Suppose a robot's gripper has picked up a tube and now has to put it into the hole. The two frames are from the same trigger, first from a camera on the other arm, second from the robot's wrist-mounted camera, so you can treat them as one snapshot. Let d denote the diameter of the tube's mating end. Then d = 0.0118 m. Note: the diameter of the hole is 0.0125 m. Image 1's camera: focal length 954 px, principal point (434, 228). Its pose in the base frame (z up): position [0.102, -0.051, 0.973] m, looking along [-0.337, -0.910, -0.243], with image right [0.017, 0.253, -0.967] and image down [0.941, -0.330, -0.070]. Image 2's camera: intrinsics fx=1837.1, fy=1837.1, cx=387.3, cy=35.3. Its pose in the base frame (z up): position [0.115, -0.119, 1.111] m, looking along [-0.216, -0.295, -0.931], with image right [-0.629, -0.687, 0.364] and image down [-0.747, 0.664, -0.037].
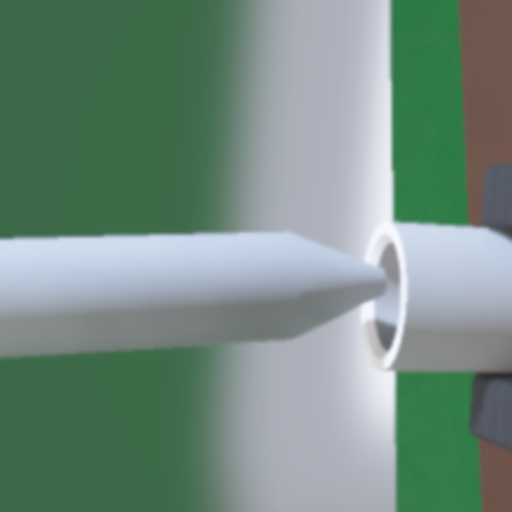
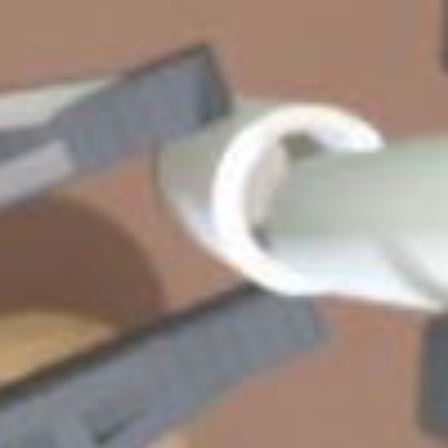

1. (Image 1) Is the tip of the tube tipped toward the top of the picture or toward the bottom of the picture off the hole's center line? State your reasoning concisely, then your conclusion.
Tip at (383, 281)
30 mm back along its center line: (101, 294)
If it were straight, that would be at (102, 270)
The difference has a component of 23.3 px toward the bottom of the picture
At about 9.78 px/mm, that's 23.3 / 9.78 = 2.4 mm
Its tail end leans asin(2.4 / 30) = 5° that way, so its tip points toward the top of the picture
So: Up
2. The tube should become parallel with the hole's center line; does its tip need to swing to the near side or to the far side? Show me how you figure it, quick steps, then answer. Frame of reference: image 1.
If it were straight, the tube would be seen about 73° from end-on
It's seen about 75° from end-on
Its tail end leans 75 - 73 = 2° to the far side, so its tip points to the near side
So: Far side
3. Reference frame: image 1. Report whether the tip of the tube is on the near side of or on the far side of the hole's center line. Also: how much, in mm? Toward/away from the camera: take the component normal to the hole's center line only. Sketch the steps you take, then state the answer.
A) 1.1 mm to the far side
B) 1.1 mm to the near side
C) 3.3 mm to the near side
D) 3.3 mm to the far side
Image 1: tip at (383, 281), hole at (382, 296)
Image 2: tip at (305, 221), hole at (307, 199)
Let g be the gap along the axis, d the offset away from image 1's camera, and s the offset downward in image 1
s ≈ -1.6 mm
In image 1 it looks -0.1 mm out along the axis: 0.95 g + 0.3 d = -0.1
In image 2 it looks 1.9 mm across the axis (down is positive): -0.72 d - 0.7 s = 1.9
Solving: g = 0.2 mm, d = -1.1 mm
So: B
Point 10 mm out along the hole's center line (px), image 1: (295, 293)
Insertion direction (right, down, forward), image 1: [0.94, 0.06, 0.35]
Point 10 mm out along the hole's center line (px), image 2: (333, 208)
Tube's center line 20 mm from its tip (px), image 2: (360, 221)
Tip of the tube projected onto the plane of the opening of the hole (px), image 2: (304, 220)
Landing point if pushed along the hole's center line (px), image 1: (385, 281)
